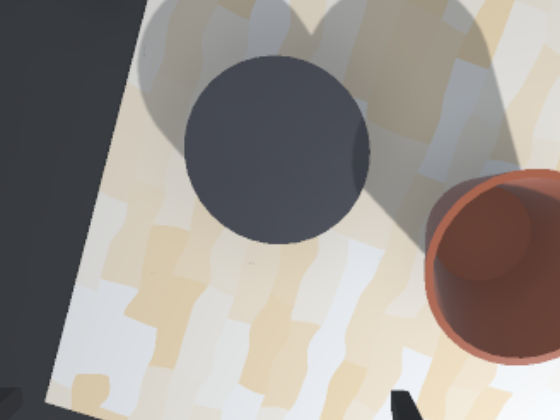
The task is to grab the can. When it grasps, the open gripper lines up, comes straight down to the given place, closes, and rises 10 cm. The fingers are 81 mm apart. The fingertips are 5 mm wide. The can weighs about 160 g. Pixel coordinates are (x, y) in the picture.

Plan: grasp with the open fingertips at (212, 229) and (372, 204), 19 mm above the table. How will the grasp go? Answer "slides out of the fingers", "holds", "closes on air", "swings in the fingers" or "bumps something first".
slides out of the fingers
